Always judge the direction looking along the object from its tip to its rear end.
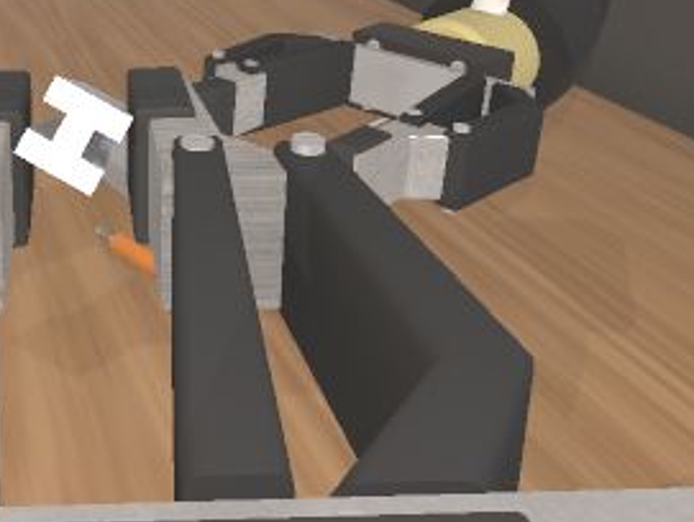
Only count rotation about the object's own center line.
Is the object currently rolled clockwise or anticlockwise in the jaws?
anticlockwise
